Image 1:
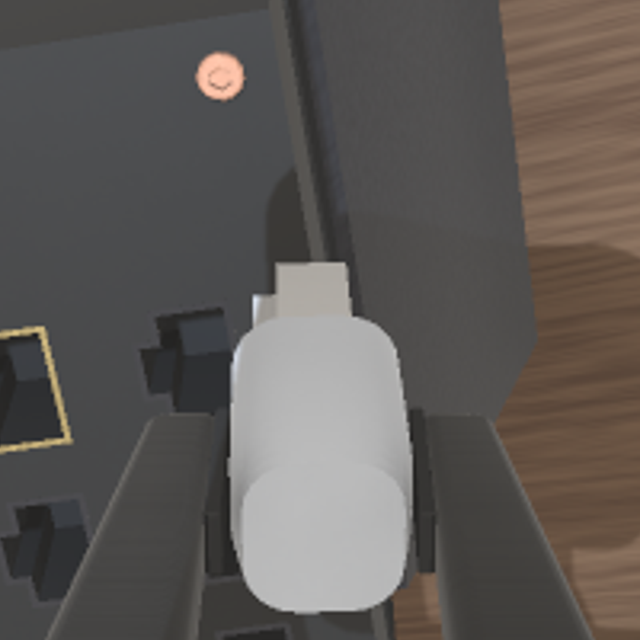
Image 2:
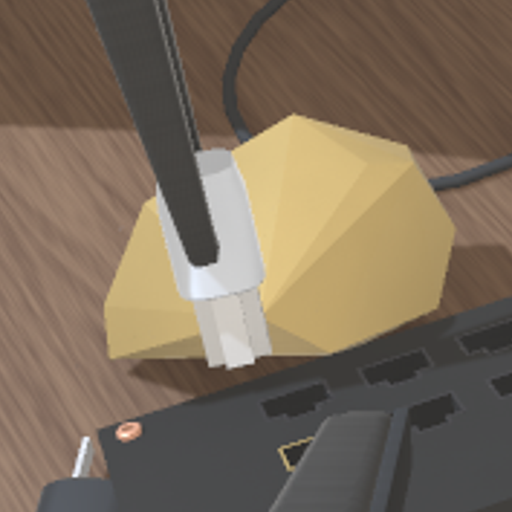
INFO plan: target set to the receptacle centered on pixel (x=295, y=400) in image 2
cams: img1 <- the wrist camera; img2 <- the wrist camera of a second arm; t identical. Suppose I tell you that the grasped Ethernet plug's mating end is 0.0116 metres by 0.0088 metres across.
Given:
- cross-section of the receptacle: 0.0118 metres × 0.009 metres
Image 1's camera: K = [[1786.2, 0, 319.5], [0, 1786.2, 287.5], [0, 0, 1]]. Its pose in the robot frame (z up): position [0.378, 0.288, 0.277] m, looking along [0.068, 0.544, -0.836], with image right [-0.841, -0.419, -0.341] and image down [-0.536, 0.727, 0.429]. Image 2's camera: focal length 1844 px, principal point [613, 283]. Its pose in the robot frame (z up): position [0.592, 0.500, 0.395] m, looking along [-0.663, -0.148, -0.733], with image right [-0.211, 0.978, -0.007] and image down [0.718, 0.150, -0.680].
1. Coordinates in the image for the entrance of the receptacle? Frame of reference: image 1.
[199, 364]
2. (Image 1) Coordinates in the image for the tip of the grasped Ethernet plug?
[311, 317]
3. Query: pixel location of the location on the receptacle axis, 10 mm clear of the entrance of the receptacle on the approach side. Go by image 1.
[194, 410]
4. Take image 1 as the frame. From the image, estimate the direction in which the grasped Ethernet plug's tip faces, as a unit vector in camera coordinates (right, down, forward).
[-0.03, -0.43, 0.90]
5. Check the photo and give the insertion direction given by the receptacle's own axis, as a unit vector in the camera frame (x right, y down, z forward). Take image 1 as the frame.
[-0.01, -0.40, 0.91]
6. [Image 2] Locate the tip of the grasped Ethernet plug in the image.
[240, 353]
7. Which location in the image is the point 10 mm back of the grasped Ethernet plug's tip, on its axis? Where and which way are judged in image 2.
[228, 305]
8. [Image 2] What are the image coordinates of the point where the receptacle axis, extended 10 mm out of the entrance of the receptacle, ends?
[283, 353]
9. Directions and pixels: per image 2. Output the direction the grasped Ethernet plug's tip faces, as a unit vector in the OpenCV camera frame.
[0.13, 0.89, 0.44]
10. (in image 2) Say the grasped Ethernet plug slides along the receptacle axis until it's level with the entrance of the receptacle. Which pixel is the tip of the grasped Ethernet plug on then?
[248, 382]
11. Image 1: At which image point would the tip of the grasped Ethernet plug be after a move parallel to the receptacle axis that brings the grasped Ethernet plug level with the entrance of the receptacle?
[310, 290]
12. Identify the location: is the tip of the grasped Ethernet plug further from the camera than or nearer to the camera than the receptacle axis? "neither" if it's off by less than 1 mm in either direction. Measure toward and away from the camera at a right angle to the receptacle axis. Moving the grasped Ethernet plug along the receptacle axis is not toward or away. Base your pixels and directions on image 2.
further
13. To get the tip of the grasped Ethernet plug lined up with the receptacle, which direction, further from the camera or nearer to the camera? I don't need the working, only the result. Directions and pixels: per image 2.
nearer
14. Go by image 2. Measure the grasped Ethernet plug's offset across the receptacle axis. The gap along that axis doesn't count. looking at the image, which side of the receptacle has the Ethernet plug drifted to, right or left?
left
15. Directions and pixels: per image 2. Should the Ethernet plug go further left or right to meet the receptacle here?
right
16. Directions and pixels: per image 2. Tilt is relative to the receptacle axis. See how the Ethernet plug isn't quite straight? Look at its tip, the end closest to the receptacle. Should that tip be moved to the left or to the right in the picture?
Right
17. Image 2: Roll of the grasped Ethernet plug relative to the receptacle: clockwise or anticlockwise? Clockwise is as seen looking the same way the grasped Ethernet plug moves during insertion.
clockwise
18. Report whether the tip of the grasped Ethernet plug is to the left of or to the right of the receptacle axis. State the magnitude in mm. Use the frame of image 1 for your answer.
10.7 mm right
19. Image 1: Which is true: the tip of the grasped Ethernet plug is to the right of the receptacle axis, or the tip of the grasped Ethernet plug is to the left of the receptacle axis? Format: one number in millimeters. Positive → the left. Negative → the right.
-10.7
